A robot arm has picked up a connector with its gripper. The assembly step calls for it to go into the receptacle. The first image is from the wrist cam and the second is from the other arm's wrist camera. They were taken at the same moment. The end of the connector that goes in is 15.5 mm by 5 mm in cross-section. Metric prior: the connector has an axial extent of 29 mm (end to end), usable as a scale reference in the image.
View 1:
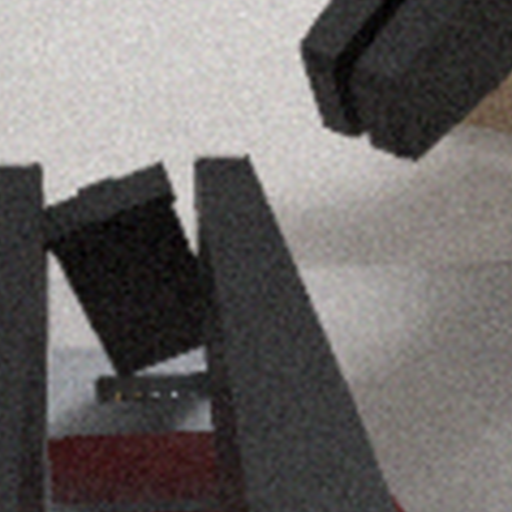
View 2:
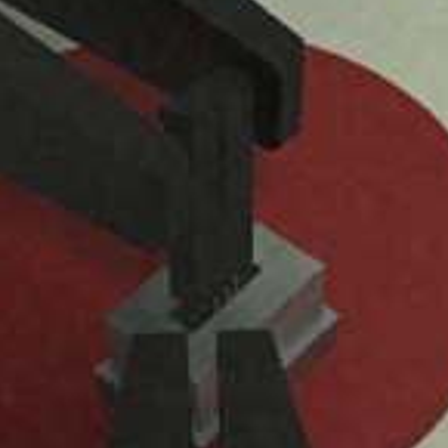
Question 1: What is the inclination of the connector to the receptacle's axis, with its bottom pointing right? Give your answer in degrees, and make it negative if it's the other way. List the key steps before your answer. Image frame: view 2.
Bottom at (212, 279)
20 mm back along its center line: (210, 151)
If it were straight, that would be at (206, 182)
The difference has a component of 5.8 px right
At about 7.35 px/mm, that's 5.8 / 7.35 = 0.8 mm
Its back end leans asin(0.8 / 20) = 2° that way, so its bottom points left
Final answer: -2
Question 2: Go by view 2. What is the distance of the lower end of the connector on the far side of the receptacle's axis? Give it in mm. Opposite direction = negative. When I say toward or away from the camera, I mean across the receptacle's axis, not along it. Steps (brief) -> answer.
View 2: bottom at (212, 279), receptacle at (215, 292)
View 1: bottom at (169, 346), receptacle at (155, 386)
Let g be the gap along the axis, d the offset away from view 2's camera, and s the offset to the right in view 2
s ≈ -0.4 mm
In view 2 it looks 1.9 mm out along the axis: 0.64 g + 0.77 d = 1.9
In view 1 it looks 5.4 mm out along the axis: 0.77 g - 0.46 d + 0.45 s = 5.4
Solving: g = 5.8 mm, d = -2.4 mm
Final answer: -2.4
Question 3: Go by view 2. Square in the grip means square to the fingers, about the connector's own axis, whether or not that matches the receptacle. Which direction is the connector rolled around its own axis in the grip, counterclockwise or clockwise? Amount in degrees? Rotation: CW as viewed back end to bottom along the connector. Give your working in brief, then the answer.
Across its bottom, its midline runs from (197, 274) to (226, 283)
Square in the fingers, that would run from (199, 273) to (224, 285)
So it's rolled about 12° counterclockwise
Final answer: 12 degrees counterclockwise
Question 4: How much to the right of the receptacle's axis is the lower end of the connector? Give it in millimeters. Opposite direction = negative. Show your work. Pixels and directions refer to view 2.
Bottom at (212, 279), receptacle at (215, 292)
Gap along the axis ≈ 5.8 mm
Pushed straight in, it lands at (213, 304)
Its miss has a component of 2.3 px left
Scale that way ≈ 6.69 px/mm
Offset = 2.3 / 6.69 = 0.3 mm
Final answer: -0.3
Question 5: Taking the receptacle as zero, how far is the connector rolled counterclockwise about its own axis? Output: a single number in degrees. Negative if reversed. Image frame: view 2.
10
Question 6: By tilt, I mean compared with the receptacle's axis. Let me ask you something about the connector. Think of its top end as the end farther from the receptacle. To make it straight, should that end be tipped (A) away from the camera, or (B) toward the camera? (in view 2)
B
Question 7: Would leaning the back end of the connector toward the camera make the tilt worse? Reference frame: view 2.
No
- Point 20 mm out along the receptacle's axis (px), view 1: (152, 265)
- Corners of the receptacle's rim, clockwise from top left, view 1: (95, 376), (214, 371), (217, 397), (95, 402)
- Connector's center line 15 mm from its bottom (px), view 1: (135, 275)
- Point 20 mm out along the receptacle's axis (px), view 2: (209, 199)
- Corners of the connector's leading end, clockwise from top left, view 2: (168, 298), (225, 252), (253, 261), (198, 307)
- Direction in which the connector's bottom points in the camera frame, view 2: [0.01, 0.79, 0.61]
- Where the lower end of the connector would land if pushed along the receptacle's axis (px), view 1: (169, 379)
